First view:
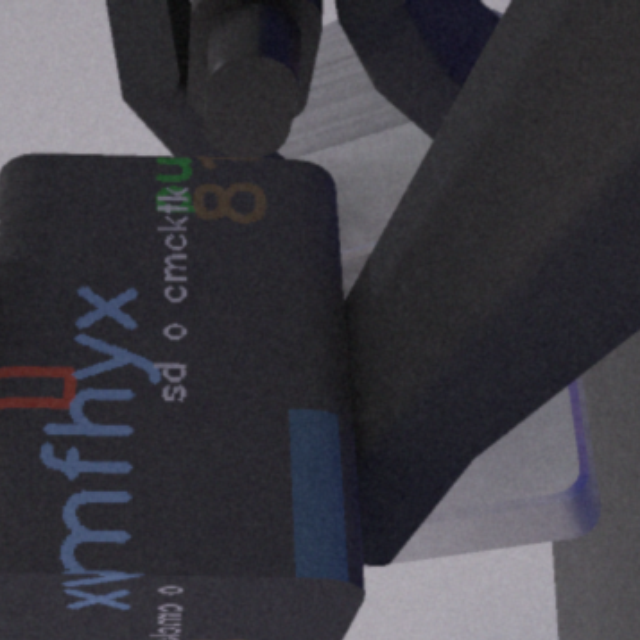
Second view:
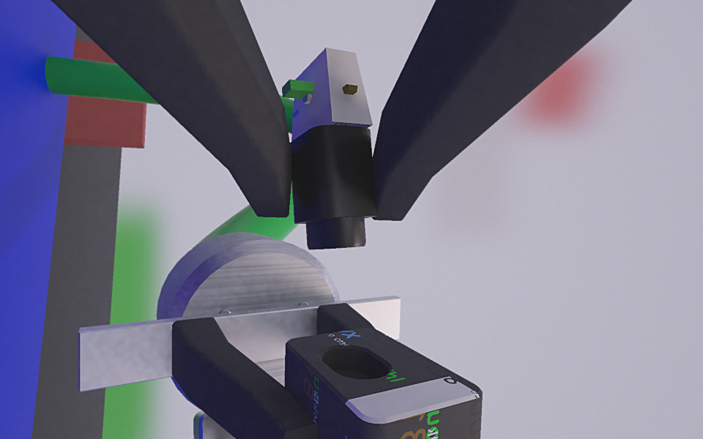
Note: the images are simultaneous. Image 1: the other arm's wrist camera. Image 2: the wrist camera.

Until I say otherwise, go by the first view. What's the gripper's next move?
Swing the held part's back end 3° to the left and 8° further from the camera, pivoting on its tip. Move the held part 5.6 mm to the left. Then guide it straight in.

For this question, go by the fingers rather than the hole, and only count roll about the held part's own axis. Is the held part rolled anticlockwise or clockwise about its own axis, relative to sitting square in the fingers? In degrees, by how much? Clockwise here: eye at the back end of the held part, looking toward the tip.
26° anticlockwise
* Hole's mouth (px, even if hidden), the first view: (200, 307)
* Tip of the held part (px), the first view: (249, 110)
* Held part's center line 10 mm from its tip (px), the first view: (252, 38)
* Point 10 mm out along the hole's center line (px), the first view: (200, 230)
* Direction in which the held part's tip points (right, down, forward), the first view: [-0.05, 0.96, -0.28]
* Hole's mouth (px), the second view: (353, 360)
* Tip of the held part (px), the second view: (336, 248)
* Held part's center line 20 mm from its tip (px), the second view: (330, 162)
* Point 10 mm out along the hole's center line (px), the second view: (355, 319)
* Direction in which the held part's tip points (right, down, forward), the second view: [0.07, 1.00, -0.05]
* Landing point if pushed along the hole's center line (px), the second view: (332, 363)
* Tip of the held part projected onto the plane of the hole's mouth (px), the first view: (255, 307)
